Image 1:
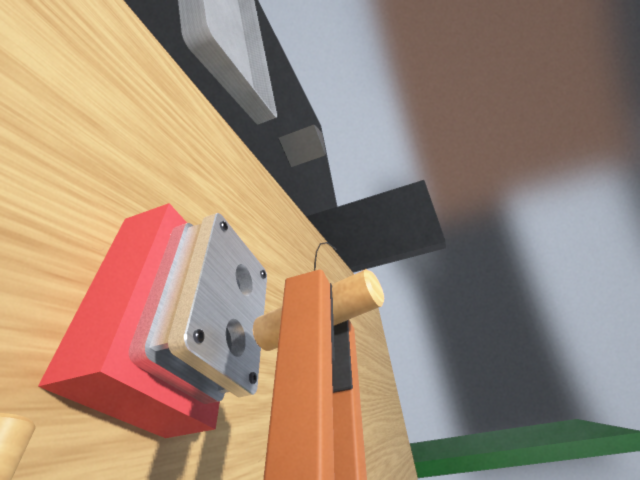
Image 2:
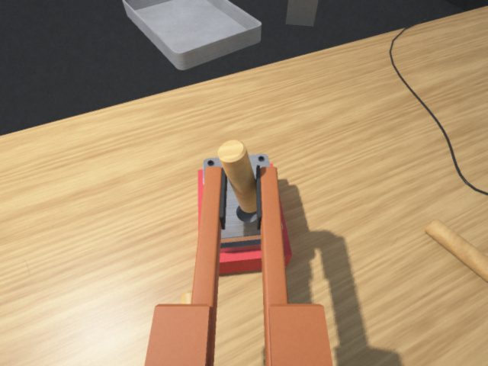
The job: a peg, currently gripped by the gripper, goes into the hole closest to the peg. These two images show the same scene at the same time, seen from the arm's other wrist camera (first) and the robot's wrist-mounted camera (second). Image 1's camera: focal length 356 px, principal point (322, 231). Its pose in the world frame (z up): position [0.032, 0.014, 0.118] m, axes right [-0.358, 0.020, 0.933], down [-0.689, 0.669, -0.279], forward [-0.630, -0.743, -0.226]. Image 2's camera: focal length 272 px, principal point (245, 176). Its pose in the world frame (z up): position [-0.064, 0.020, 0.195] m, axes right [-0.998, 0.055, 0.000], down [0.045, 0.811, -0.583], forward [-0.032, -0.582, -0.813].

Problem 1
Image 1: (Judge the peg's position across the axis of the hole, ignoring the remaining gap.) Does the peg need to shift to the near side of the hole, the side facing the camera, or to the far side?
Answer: near
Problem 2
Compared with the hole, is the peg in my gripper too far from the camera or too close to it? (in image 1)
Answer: It's too far from the camera.
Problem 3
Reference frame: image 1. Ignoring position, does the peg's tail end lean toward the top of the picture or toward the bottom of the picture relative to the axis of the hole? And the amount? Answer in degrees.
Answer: Up, 8°
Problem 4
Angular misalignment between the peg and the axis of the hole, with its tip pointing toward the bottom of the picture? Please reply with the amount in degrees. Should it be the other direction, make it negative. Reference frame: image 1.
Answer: 8
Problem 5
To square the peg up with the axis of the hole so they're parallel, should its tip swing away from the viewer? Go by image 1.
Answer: No
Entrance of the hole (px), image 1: (236, 337)
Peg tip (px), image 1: (262, 334)
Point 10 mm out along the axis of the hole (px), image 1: (259, 331)
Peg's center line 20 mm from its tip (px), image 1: (305, 316)
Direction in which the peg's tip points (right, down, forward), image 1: [-0.84, 0.43, 0.33]
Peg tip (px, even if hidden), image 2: (251, 203)
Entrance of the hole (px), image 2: (247, 212)
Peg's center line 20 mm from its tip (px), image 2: (244, 184)
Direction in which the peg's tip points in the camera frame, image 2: [0.20, 0.58, 0.79]
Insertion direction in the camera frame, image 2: [0.00, 0.58, 0.81]
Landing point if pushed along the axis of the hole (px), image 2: (250, 211)
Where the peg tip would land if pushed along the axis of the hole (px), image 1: (238, 340)
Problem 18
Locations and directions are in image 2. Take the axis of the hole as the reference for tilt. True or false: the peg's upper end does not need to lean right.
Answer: false
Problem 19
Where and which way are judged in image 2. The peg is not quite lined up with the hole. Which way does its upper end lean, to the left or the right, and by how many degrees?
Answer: To the left, 12°
